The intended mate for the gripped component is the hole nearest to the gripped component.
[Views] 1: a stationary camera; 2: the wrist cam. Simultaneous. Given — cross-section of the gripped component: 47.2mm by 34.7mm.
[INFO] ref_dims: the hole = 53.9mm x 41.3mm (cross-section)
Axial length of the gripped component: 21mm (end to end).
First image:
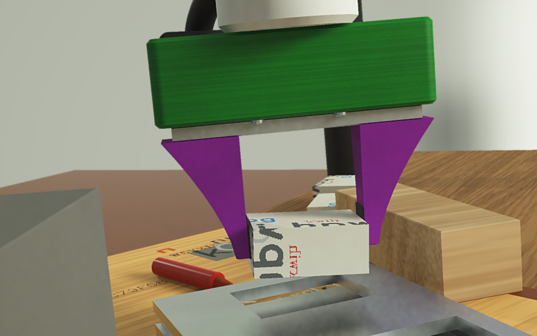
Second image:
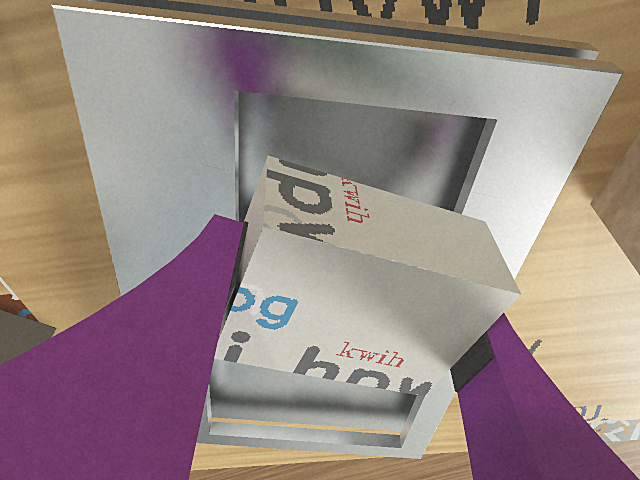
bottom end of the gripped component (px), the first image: (305, 265)
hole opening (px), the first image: (302, 293)
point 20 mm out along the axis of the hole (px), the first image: (298, 249)
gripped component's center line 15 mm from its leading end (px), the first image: (305, 231)
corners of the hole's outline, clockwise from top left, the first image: (229, 292), (336, 271), (379, 293), (261, 318)
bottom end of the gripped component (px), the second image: (348, 252)
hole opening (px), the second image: (352, 189)
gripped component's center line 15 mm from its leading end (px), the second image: (355, 304)
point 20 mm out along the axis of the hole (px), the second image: (355, 246)
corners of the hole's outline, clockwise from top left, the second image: (234, 90), (497, 119), (442, 265), (235, 245)
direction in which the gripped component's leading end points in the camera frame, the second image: [-0.05, -0.66, 0.75]
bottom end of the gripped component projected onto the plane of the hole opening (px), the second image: (347, 213)
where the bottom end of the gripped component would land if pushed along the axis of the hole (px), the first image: (307, 297)
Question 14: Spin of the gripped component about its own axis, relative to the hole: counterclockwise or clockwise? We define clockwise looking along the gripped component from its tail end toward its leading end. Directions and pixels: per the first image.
clockwise
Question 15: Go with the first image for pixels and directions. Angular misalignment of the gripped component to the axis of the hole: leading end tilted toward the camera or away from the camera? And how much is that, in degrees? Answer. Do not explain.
toward, 1°
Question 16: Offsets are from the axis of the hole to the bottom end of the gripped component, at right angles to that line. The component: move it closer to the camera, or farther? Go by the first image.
Farther
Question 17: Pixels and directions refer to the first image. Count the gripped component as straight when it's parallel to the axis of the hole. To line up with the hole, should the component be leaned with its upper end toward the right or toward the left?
Its upper end should be leaned toward the left.
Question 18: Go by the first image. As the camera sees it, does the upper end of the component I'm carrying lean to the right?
Yes
